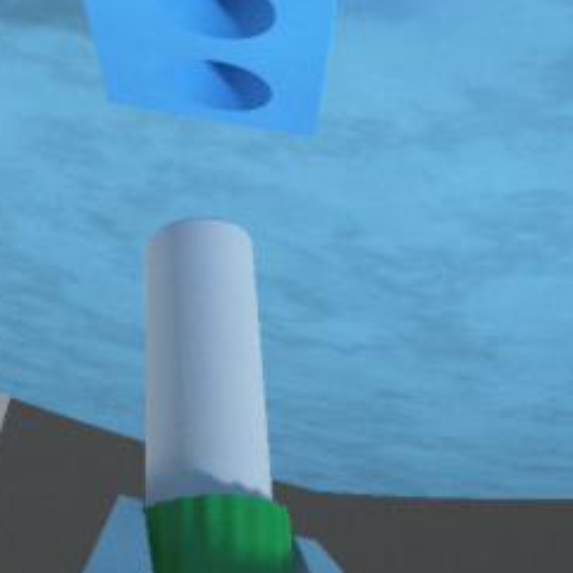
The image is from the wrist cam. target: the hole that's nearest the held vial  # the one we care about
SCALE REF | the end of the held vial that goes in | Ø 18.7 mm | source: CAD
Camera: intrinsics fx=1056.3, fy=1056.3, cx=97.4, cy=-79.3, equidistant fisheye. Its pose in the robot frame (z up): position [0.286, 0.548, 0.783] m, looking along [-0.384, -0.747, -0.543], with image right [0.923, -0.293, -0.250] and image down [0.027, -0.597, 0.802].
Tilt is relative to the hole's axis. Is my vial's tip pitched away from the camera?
Yes.
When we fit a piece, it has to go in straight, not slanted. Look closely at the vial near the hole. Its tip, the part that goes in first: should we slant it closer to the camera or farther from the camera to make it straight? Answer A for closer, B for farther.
A
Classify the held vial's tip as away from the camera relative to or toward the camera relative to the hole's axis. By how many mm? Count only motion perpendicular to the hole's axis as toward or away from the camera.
Toward, 6 mm
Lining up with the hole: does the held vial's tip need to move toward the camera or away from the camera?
Away
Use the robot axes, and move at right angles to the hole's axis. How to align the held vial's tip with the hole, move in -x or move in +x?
-x
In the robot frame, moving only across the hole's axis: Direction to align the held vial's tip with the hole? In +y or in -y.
-y
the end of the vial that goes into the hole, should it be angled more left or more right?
right
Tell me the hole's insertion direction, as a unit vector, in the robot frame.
[0.00, 0.00, -1.00]
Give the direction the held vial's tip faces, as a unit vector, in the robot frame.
[-0.30, -0.23, -0.93]
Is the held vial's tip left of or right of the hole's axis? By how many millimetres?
Right, 3 mm
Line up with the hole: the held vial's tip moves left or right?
Left
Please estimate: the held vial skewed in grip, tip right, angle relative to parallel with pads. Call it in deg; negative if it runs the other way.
-10.6
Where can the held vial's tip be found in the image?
[198, 244]
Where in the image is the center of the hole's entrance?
[218, 86]
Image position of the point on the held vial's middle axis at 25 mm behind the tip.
[203, 370]
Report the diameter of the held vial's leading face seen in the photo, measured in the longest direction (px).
96 px
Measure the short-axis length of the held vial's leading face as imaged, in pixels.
53 px
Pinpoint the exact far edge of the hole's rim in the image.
[214, 108]
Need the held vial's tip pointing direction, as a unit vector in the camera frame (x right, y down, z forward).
[0.02, -0.62, 0.79]
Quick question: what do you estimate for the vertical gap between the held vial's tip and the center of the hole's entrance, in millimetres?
34 mm
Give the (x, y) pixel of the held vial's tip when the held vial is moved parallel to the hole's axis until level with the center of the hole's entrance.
[235, 76]
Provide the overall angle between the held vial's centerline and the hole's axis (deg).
22.1 degrees
